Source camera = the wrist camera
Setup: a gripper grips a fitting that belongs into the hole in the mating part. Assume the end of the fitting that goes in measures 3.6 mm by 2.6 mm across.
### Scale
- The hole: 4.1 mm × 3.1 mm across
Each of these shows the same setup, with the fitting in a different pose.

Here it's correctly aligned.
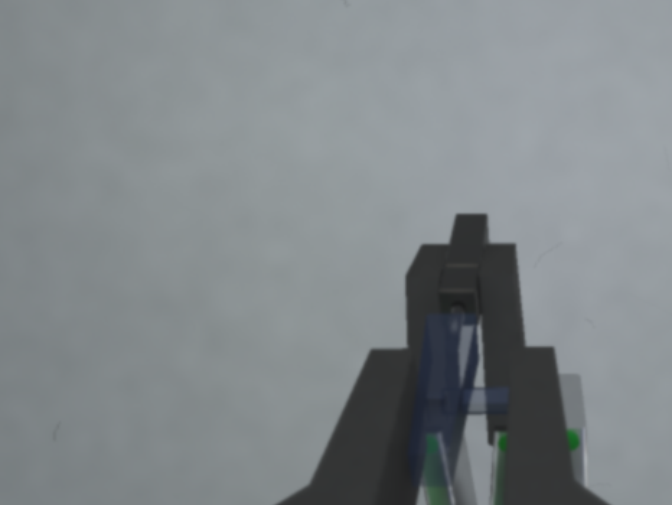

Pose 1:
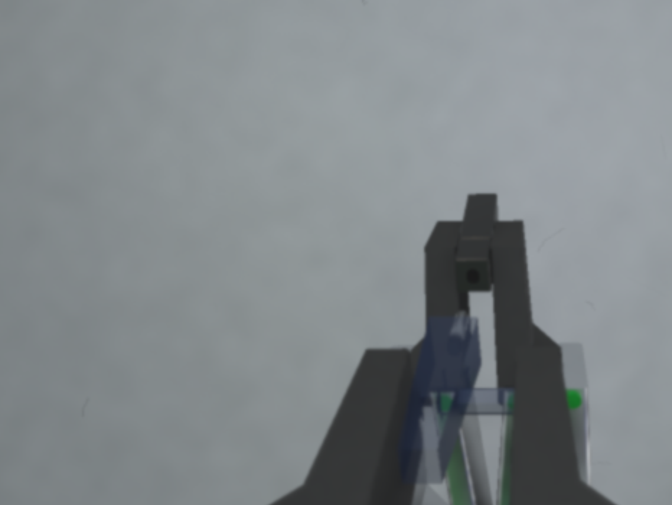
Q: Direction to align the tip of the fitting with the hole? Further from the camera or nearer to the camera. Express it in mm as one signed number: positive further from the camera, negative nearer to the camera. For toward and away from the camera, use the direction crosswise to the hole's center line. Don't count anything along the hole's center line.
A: 1
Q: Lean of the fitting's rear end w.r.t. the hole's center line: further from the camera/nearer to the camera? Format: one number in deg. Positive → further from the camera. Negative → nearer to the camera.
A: -2
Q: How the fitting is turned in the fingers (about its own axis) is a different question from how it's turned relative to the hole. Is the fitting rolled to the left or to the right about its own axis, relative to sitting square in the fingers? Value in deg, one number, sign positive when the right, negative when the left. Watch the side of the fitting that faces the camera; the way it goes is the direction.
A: -1
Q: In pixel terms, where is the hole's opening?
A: [472, 276]

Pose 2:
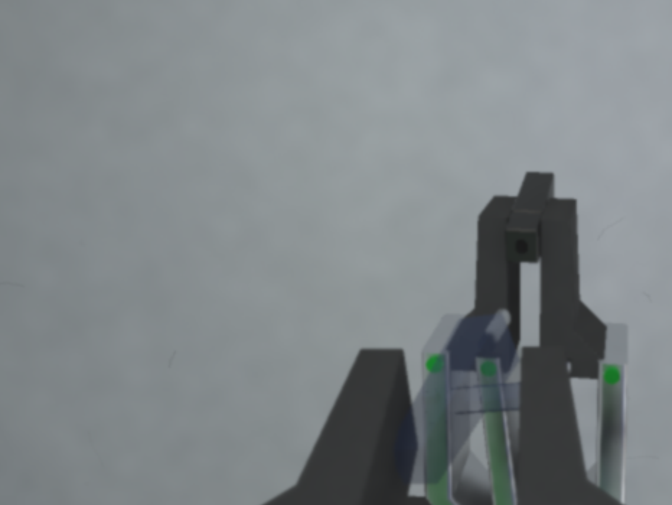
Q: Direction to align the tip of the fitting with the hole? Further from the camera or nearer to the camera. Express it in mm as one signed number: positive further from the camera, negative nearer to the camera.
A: -1
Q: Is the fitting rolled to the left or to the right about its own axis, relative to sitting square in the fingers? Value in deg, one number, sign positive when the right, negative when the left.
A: -17
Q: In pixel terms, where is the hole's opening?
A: [521, 246]

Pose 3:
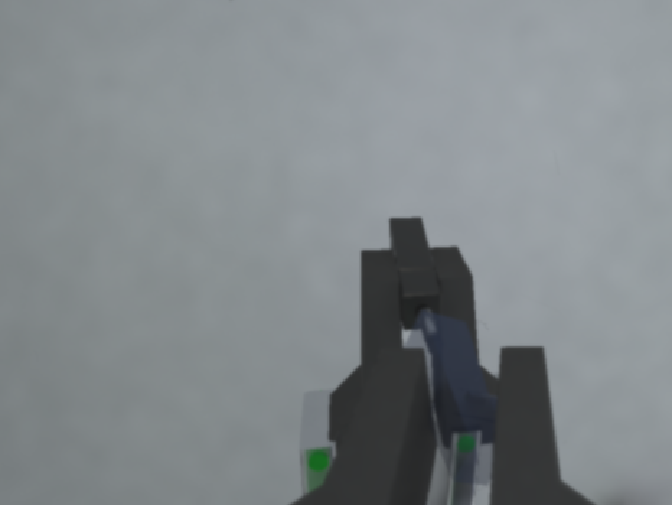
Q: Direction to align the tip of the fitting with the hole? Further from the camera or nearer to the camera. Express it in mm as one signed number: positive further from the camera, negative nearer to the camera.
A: 1
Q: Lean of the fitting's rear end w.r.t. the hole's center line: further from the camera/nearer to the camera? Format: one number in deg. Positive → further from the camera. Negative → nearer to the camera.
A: 1
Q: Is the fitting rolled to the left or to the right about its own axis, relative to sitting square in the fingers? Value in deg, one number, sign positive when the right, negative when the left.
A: 31
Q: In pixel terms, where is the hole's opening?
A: [422, 312]

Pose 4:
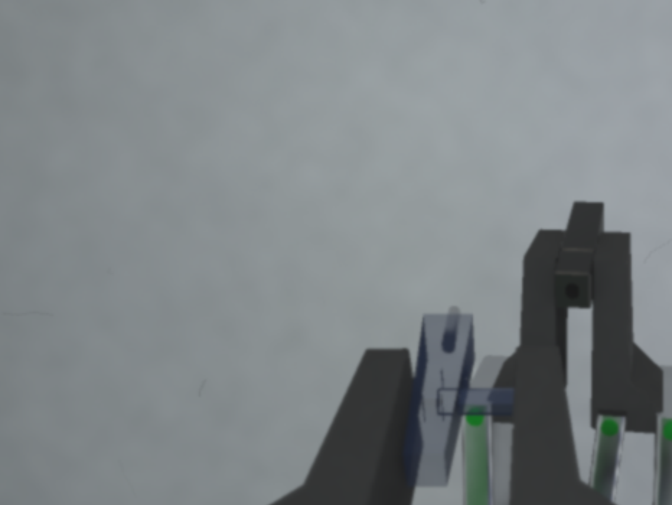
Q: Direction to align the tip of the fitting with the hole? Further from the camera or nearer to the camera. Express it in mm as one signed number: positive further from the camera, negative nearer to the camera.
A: -9
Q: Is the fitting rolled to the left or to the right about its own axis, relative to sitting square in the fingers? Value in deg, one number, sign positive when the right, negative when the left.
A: 1
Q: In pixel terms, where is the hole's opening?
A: [572, 291]

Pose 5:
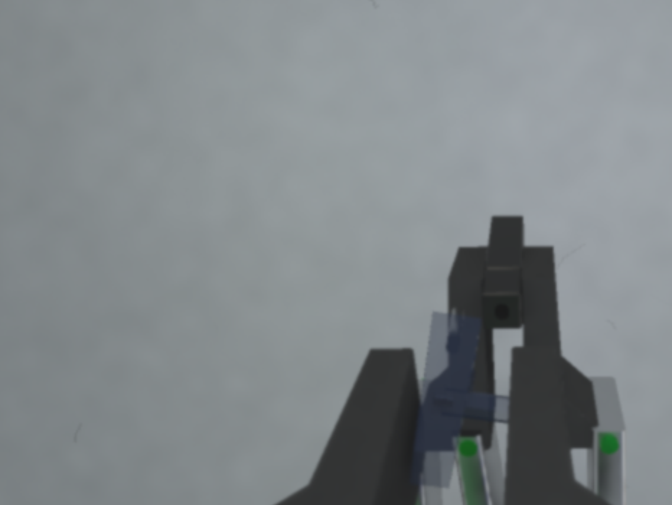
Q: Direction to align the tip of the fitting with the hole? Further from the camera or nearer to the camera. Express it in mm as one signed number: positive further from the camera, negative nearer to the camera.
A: -2
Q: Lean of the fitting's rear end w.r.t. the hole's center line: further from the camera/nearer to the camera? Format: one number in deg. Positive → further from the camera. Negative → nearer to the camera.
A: -1
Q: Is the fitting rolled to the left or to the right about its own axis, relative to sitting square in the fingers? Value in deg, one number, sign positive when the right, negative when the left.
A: 12
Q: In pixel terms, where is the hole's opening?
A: [501, 312]
